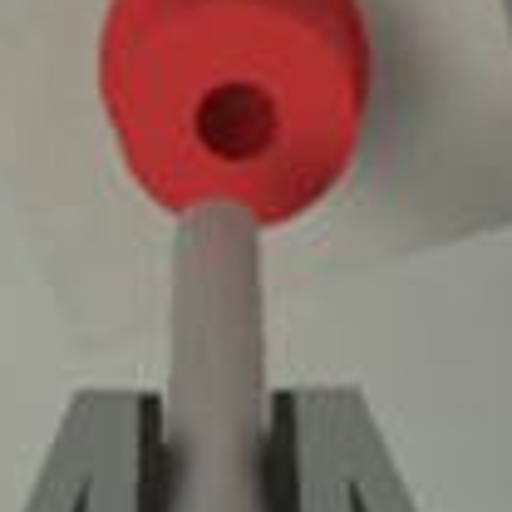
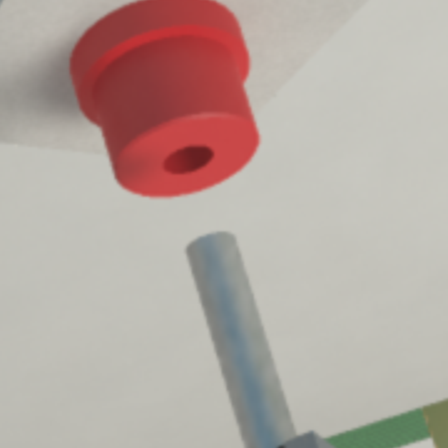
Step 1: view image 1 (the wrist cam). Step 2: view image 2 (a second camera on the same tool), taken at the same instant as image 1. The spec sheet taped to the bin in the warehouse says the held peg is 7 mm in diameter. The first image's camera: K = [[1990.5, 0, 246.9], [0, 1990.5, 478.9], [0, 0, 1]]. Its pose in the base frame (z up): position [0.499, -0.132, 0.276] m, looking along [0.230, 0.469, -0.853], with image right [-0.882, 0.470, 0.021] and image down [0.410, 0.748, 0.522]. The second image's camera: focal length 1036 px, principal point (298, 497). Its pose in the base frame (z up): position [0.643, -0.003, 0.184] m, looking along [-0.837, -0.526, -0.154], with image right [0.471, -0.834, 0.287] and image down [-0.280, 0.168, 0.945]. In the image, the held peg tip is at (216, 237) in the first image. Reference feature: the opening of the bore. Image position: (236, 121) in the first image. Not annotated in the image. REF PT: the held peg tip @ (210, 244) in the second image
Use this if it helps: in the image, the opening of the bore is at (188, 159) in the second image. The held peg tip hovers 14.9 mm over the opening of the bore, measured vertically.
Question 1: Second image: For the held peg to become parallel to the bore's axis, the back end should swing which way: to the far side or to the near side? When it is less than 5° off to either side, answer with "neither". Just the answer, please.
neither

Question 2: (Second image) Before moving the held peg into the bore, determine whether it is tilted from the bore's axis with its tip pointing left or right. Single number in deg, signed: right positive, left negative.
0

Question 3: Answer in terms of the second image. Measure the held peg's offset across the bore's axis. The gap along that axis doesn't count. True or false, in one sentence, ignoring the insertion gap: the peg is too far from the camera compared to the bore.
False, it is not too far from the camera.

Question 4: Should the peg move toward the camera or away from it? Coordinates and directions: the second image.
away
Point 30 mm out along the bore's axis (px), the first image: (243, 271)
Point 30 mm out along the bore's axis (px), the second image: (248, 357)
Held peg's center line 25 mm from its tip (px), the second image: (263, 418)
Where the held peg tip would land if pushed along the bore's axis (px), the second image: (180, 145)
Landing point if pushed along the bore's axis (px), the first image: (215, 166)
